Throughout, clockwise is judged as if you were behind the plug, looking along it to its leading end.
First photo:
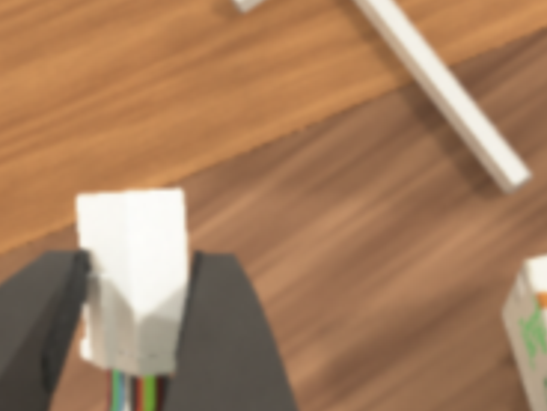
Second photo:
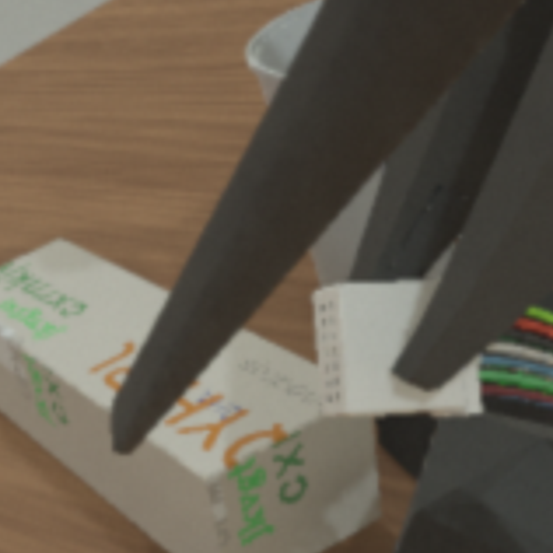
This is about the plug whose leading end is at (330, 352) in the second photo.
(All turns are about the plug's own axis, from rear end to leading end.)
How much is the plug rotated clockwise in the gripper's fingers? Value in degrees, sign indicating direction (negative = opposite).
28
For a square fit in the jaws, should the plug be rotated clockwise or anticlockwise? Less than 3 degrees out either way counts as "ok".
anticlockwise
